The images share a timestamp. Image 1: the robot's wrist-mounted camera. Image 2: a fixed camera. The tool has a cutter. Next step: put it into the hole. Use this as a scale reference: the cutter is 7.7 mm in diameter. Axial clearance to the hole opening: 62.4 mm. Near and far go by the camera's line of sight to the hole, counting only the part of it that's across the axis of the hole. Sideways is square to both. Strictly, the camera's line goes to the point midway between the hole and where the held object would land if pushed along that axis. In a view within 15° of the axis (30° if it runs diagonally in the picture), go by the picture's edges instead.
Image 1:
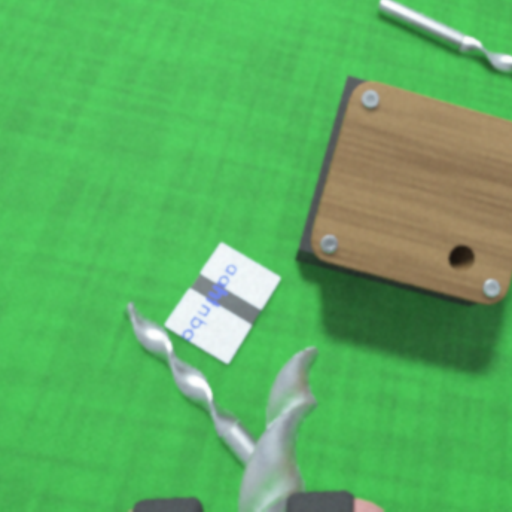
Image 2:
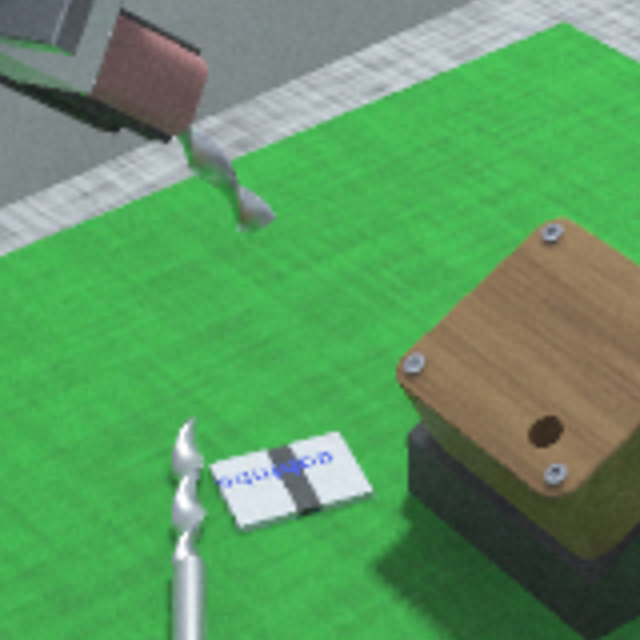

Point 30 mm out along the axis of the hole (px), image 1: (492, 283)
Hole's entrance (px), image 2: (545, 431)

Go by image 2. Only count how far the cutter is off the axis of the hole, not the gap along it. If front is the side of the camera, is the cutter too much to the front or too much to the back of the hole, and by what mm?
Too much to the back, 34.9 mm.

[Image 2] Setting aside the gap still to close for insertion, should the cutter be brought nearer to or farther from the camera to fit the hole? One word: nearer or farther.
nearer
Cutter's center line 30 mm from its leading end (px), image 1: (277, 470)
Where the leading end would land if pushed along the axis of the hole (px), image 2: (373, 397)
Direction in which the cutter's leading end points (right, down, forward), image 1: [-0.01, -0.07, 1.00]

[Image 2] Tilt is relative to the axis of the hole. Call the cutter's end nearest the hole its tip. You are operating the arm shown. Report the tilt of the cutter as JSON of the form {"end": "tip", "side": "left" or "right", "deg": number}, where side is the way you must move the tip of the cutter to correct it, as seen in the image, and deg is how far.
{"end": "tip", "side": "left", "deg": 4}

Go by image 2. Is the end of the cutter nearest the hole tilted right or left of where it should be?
right
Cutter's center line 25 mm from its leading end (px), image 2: (198, 150)
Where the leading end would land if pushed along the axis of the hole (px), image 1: (311, 280)
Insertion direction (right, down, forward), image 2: [0.33, 0.66, 0.68]
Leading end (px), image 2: (258, 224)
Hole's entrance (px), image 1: (461, 258)

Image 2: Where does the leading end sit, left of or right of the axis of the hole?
Left

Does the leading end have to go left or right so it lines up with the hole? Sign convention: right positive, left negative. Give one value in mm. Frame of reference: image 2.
27.4
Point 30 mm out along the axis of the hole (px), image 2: (496, 349)
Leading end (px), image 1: (302, 363)
